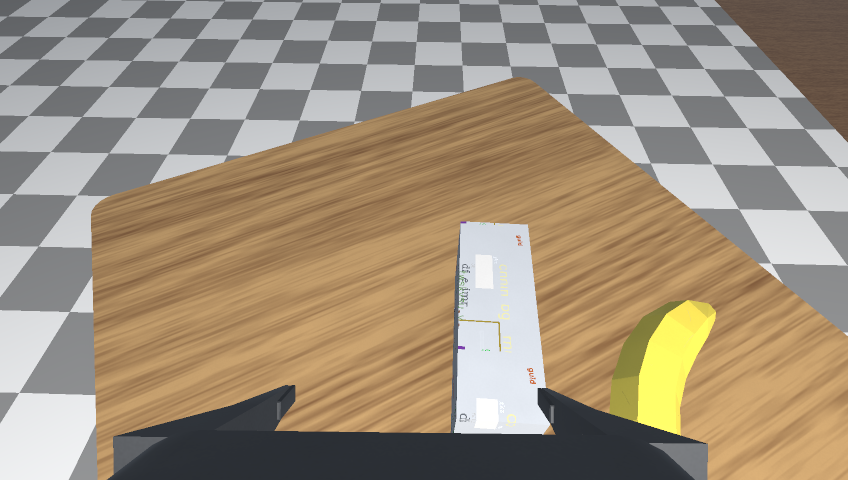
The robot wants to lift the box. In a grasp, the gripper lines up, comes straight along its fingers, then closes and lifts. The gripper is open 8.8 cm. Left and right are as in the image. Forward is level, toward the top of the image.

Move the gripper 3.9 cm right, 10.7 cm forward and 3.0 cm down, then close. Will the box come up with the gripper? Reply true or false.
true

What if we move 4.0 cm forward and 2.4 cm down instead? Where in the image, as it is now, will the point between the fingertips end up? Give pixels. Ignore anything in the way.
(417, 327)

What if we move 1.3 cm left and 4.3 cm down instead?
(387, 429)

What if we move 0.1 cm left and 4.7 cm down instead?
(414, 431)

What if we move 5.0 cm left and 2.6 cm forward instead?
(292, 330)
